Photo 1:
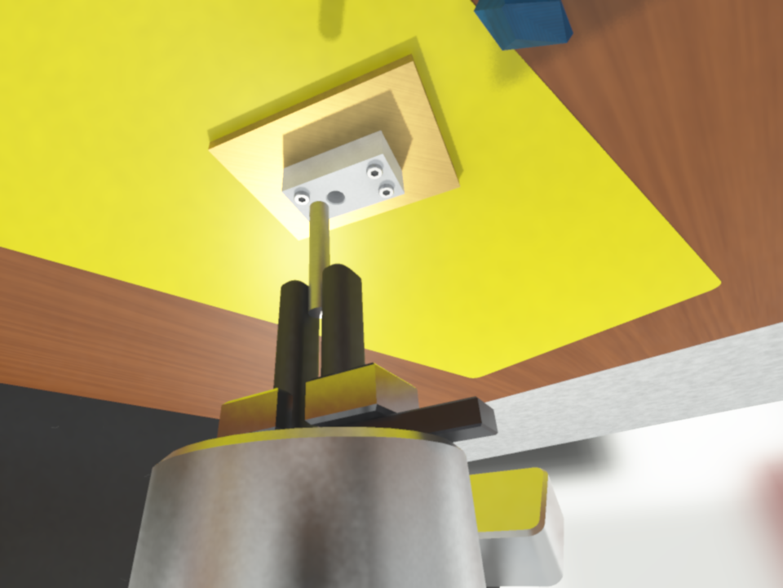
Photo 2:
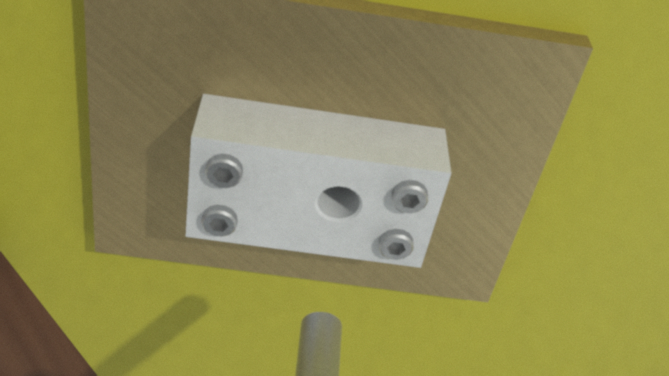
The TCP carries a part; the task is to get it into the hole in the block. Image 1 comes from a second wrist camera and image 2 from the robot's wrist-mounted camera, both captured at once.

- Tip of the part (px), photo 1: [319, 207]
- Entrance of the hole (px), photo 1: [335, 198]
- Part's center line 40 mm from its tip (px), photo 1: [319, 311]
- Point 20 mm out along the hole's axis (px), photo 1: [336, 240]
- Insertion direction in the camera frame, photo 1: [-0.07, -0.86, 0.51]
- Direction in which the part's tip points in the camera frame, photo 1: [-0.09, -0.85, 0.52]
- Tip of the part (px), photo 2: [321, 325]
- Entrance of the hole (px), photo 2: [338, 204]
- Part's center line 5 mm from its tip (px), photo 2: [319, 350]
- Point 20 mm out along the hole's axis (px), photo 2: [335, 295]
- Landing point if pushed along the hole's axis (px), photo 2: [324, 258]
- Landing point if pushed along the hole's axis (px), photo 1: [319, 175]
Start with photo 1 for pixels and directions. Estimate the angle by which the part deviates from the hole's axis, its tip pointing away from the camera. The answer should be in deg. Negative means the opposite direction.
1
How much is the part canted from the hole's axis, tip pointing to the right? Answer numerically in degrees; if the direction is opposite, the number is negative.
-1
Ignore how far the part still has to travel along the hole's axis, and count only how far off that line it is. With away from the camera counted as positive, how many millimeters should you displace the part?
11 mm
